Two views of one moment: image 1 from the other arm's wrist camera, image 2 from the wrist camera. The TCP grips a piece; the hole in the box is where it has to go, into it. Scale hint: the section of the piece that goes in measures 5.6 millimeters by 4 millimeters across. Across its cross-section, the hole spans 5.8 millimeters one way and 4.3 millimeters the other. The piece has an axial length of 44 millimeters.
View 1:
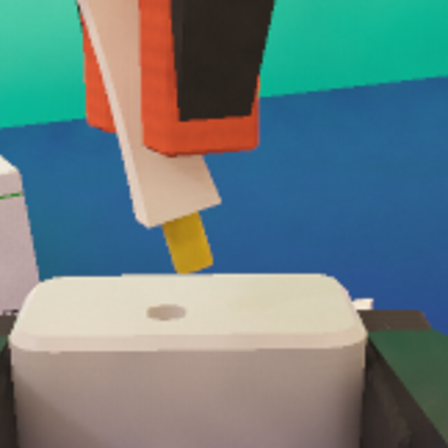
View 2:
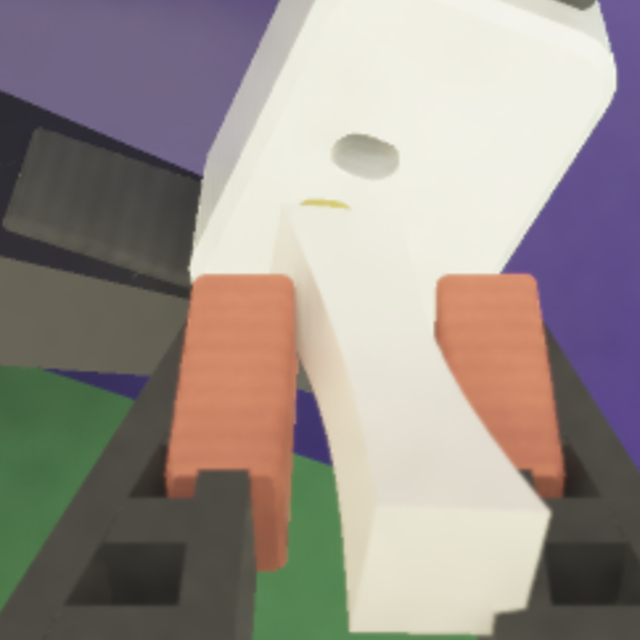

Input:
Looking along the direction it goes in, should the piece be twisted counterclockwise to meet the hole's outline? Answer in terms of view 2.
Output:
No.

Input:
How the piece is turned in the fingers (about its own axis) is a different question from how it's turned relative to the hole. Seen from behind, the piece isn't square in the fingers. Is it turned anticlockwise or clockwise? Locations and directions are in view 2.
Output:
clockwise

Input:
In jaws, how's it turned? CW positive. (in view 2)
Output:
+11°

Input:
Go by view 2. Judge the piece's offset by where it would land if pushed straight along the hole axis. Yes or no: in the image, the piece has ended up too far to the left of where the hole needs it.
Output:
Yes

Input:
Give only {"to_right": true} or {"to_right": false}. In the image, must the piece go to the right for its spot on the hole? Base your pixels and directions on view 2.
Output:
{"to_right": true}

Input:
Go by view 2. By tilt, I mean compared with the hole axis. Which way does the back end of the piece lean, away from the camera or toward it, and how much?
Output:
Toward the camera, 14 degrees.

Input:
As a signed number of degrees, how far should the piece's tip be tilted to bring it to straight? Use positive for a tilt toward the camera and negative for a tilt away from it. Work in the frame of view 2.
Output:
+14°

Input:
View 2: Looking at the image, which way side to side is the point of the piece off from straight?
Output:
Left

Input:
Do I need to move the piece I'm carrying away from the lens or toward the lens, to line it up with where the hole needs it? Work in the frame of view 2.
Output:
I need to move it toward the lens.
